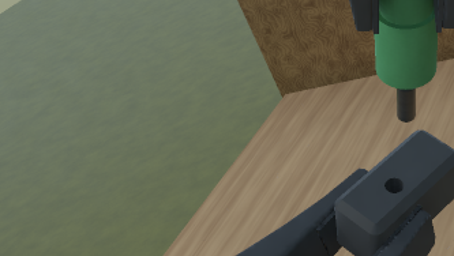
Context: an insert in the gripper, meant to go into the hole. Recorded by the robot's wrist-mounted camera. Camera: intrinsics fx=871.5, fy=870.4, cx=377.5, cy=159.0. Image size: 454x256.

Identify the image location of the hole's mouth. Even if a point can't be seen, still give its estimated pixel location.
(394,185)
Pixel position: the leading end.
(406,115)
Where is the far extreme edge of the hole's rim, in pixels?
(394,177)
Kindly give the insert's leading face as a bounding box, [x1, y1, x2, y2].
[397, 108, 415, 122]
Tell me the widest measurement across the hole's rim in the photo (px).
19 px
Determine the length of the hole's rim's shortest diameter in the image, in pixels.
15 px
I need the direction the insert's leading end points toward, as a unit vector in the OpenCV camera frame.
[0.03, 0.62, 0.78]
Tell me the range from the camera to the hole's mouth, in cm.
21.4 cm
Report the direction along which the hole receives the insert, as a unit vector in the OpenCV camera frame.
[0.01, 0.63, 0.77]
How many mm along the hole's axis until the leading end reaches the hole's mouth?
26.1 mm
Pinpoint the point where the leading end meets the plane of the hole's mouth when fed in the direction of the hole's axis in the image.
(404,187)
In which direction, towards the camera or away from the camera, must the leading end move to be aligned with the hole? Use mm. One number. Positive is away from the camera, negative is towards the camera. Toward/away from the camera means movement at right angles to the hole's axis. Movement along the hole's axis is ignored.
0.5
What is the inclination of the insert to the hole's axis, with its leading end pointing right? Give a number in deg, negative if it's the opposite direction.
1
